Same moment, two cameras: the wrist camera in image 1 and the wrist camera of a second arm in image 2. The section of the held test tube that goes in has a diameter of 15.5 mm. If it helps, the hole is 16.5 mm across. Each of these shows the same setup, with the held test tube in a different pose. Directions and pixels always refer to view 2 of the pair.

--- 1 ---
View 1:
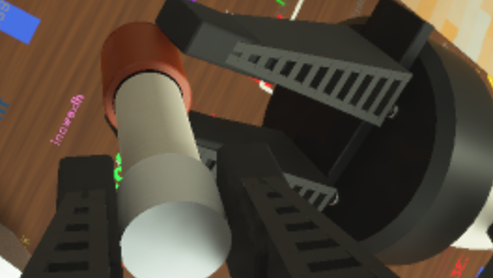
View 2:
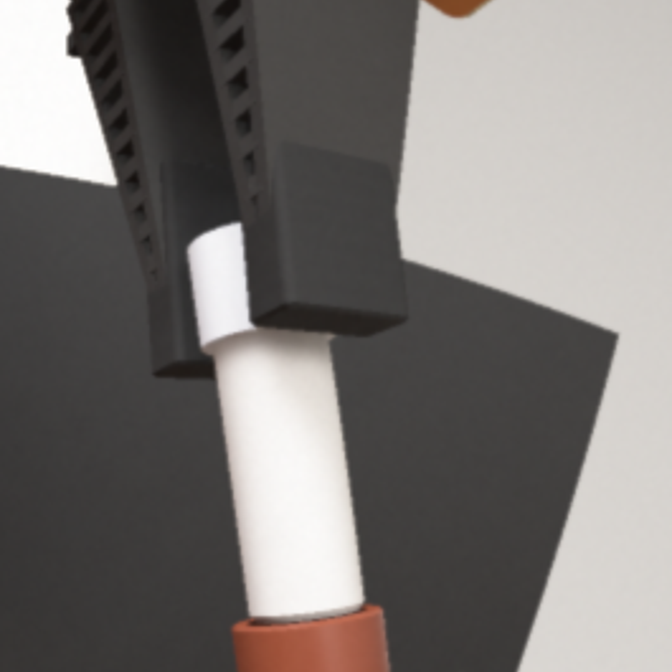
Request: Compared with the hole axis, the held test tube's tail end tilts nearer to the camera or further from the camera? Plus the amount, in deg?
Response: 0 deg
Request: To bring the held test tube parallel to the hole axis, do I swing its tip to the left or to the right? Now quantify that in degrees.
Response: 0 deg

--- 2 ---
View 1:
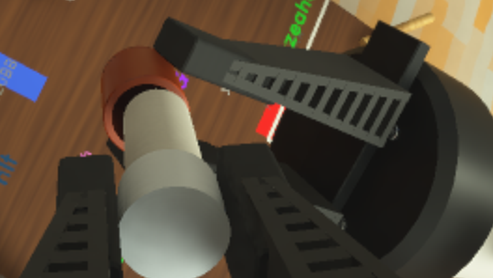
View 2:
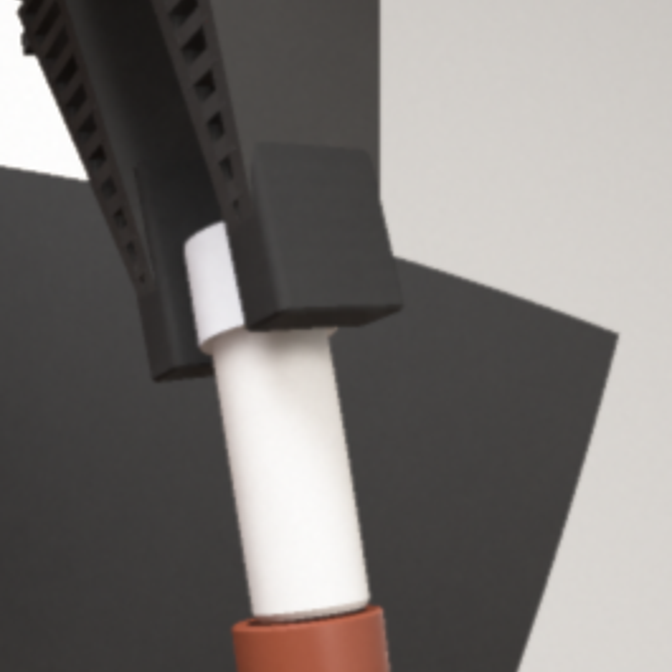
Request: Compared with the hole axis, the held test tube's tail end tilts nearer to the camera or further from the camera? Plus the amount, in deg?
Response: further, 2 deg
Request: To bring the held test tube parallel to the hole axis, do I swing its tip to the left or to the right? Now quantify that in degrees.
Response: left, 1 deg

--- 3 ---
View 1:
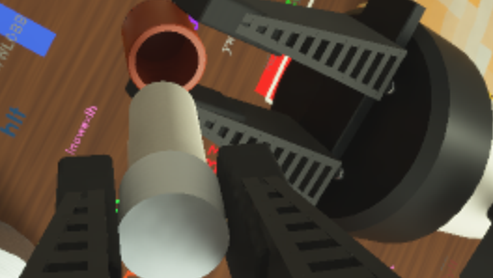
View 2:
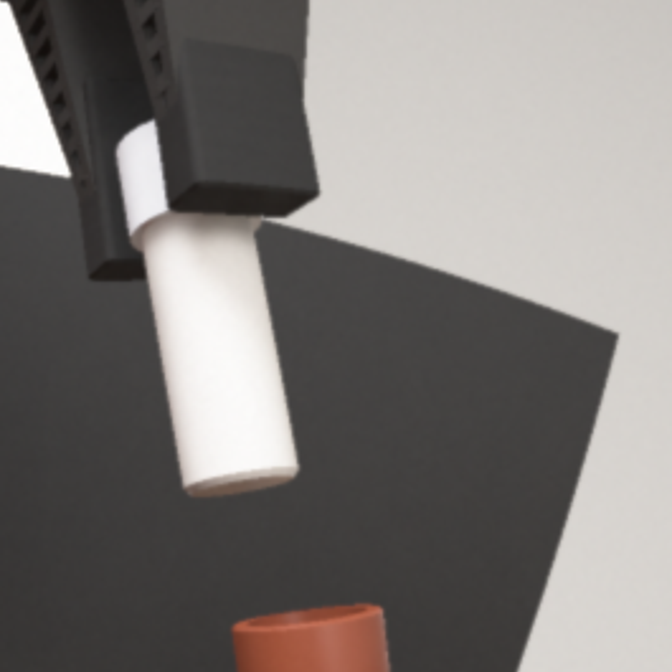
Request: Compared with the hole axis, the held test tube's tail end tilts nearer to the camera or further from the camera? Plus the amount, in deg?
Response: further, 4 deg
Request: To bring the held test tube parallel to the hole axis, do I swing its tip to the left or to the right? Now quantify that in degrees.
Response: left, 2 deg
